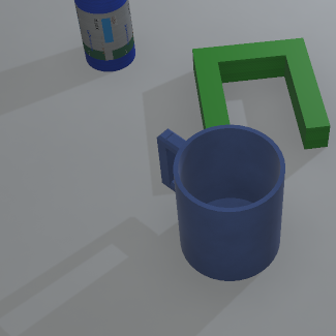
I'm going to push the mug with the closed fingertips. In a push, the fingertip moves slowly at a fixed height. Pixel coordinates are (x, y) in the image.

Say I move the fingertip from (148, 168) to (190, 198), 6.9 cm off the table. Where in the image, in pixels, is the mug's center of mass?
(223, 204)

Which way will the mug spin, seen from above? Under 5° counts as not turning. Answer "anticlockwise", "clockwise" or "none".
anticlockwise
